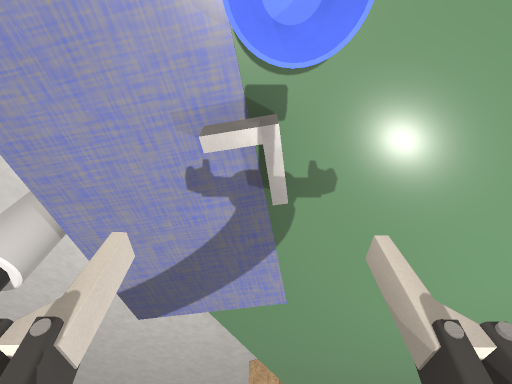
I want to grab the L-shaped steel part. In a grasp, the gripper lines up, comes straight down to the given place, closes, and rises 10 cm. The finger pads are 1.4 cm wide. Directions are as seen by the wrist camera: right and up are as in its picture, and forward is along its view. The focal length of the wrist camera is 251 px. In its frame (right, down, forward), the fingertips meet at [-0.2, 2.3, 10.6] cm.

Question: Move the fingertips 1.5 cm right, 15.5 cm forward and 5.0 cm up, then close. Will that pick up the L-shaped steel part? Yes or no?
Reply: Yes

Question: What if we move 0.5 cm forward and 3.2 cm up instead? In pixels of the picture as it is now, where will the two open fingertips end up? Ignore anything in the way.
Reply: [136, 170] and [364, 174]
